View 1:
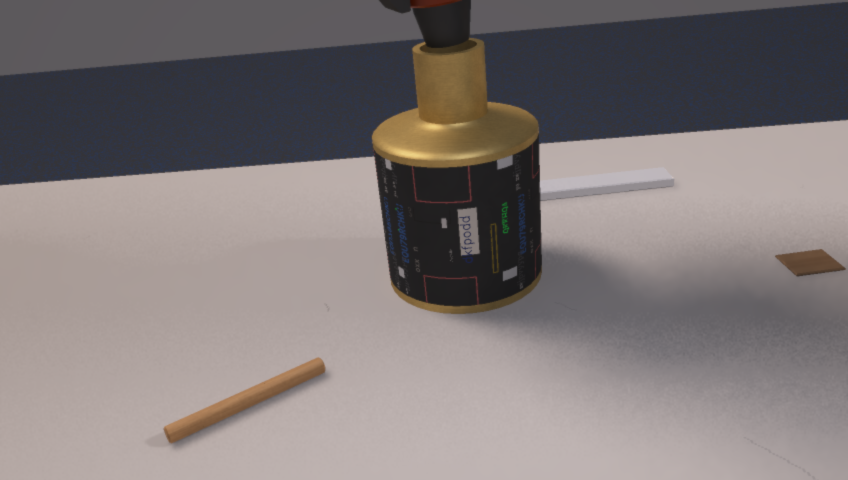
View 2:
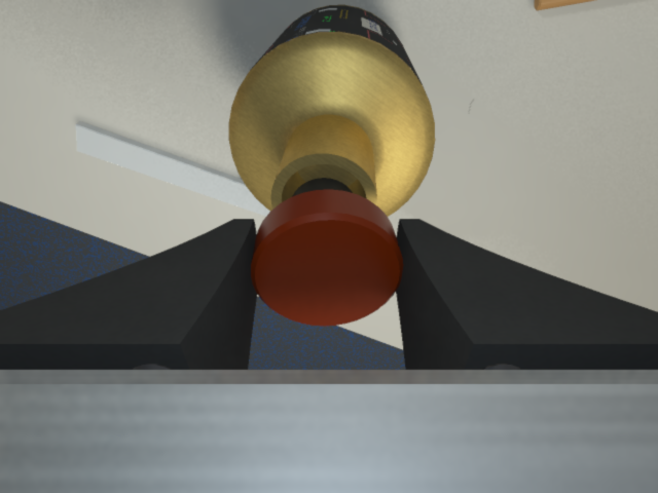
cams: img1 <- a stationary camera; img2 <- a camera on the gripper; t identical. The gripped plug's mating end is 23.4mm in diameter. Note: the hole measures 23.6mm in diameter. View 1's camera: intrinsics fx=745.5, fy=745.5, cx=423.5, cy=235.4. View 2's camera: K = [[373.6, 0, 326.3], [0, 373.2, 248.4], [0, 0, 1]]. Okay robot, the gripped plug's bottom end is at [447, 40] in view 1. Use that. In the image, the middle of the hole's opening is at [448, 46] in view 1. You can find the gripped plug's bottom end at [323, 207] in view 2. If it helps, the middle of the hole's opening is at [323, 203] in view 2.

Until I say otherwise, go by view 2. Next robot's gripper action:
Swing the gripped plug's tail end 5.8° left, pivoting on its leading end. Then slide it straight in.
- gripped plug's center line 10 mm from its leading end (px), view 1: [443, 16]
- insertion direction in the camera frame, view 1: [0.09, 0.88, 0.46]
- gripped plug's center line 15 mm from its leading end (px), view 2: [325, 241]
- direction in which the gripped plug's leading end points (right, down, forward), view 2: [-0.04, -0.63, 0.78]
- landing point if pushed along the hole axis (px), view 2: [323, 203]
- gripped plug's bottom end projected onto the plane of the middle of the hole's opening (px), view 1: [448, 45]

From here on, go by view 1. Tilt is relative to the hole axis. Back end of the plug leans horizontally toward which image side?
Left

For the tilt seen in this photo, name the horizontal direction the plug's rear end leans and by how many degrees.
Left, 5.3°
